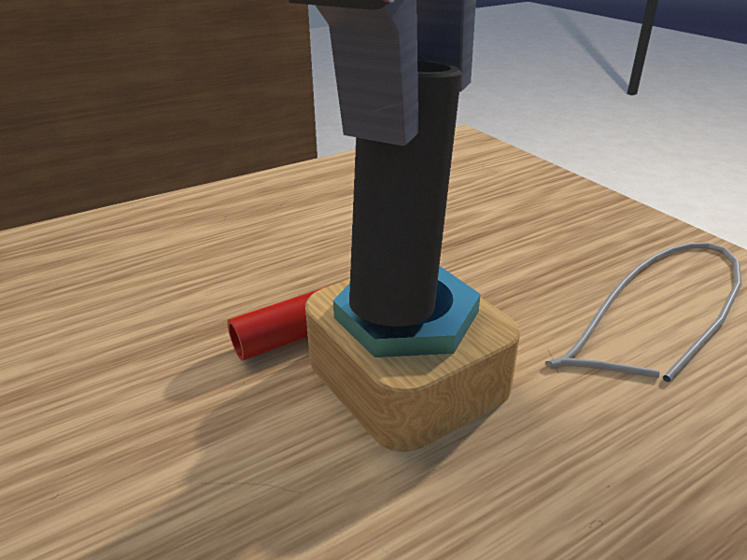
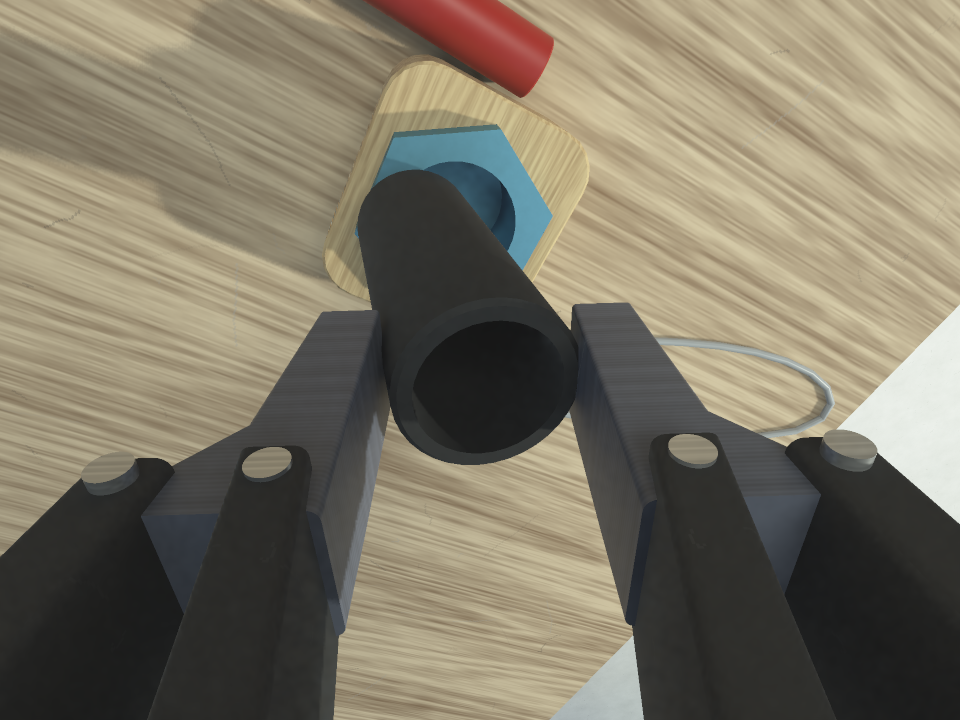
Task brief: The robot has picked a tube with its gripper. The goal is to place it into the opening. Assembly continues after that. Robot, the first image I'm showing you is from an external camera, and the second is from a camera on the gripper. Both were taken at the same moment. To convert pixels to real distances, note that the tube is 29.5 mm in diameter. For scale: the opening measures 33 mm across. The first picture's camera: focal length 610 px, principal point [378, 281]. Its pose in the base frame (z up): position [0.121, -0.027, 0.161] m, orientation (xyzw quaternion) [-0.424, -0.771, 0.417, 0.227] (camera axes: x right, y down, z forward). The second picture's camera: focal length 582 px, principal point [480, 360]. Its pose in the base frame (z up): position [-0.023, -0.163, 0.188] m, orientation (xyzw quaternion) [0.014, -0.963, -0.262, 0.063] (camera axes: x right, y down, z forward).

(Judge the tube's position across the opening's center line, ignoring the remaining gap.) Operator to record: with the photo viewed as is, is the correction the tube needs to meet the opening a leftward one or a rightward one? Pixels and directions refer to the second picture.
Rightward
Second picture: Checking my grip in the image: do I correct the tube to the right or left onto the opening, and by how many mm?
Right, 10.5 mm
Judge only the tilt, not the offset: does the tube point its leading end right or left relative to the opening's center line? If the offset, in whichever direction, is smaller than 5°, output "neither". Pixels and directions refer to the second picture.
Left
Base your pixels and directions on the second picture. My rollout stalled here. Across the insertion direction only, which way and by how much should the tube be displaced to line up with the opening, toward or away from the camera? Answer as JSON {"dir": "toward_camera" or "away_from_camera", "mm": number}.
{"dir": "away_from_camera", "mm": 1.9}
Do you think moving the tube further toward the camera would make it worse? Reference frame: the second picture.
Yes
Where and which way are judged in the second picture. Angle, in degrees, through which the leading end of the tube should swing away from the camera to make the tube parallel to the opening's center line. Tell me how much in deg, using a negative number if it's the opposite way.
1
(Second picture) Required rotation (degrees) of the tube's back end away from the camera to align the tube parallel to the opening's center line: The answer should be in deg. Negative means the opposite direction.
-1
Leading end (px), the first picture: [391, 303]
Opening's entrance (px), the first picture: [407, 297]
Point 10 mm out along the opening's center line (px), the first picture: [407, 273]
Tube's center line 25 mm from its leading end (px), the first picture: [397, 237]
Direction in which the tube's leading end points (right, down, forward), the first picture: [-0.06, 0.89, 0.46]
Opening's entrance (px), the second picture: [454, 224]
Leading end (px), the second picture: [415, 227]
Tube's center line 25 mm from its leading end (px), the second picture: [430, 262]
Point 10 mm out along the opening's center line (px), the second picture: [458, 237]
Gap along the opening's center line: 3.5 mm
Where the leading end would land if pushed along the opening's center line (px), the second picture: [414, 223]
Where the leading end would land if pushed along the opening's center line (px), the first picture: [391, 311]
